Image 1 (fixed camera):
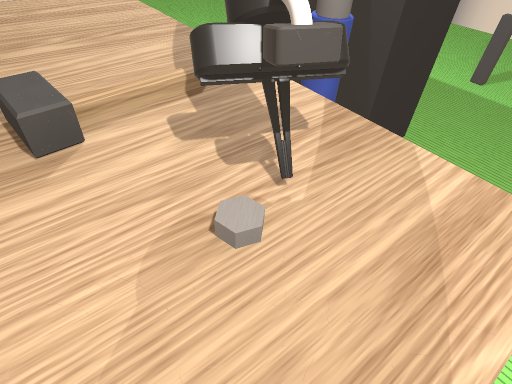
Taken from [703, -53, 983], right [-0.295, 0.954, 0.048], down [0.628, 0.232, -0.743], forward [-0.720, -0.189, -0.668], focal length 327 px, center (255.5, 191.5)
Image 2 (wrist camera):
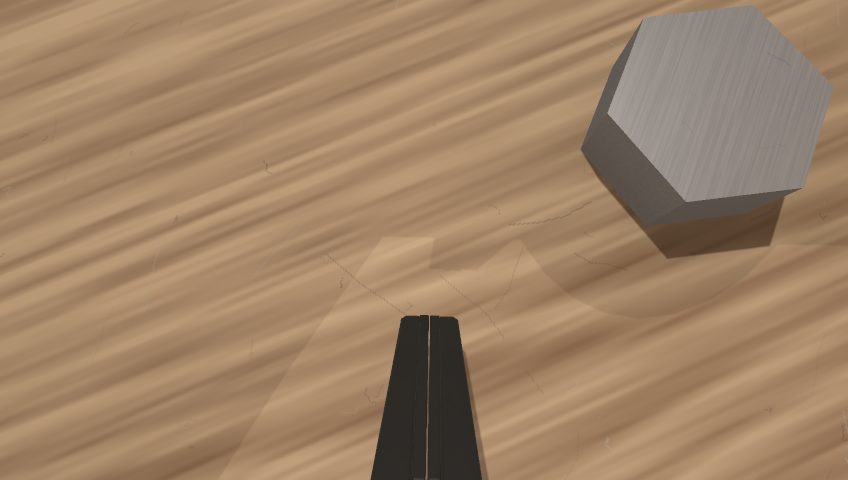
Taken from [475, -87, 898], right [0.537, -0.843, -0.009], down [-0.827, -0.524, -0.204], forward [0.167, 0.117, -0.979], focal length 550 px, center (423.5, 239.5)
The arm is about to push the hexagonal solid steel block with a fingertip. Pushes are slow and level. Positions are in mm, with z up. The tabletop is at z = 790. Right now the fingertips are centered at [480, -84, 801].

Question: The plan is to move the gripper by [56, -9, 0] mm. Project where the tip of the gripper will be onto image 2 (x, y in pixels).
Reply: [628, 97]

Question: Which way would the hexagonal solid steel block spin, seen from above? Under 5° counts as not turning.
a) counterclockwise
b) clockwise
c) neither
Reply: b

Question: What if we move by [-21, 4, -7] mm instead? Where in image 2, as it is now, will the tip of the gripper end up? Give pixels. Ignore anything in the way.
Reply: [348, 415]

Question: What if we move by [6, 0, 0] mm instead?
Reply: [446, 296]

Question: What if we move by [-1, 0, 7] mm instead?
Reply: [427, 324]
